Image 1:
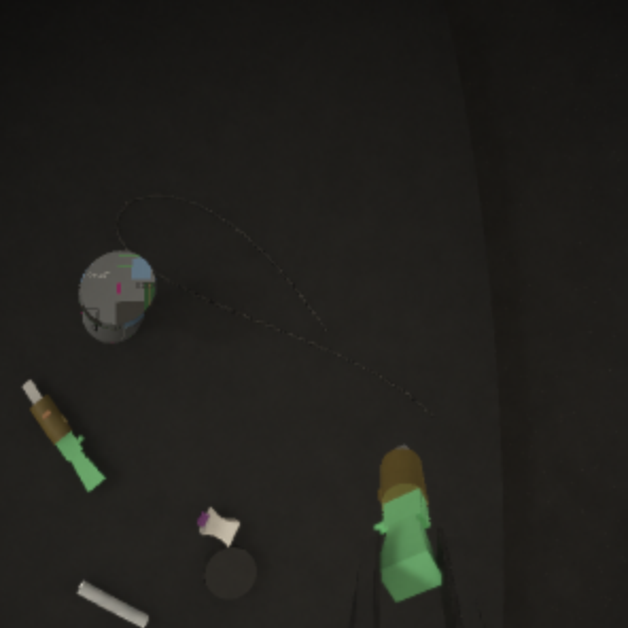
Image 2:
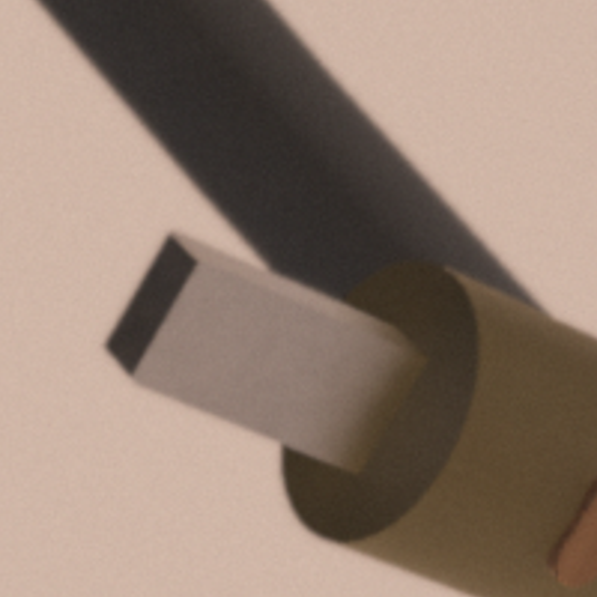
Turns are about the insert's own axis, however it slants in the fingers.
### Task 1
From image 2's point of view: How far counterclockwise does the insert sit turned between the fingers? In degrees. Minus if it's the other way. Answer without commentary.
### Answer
-26
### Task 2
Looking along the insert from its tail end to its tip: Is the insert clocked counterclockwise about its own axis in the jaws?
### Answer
yes
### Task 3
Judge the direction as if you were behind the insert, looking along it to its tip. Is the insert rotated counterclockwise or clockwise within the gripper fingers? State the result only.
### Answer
counterclockwise
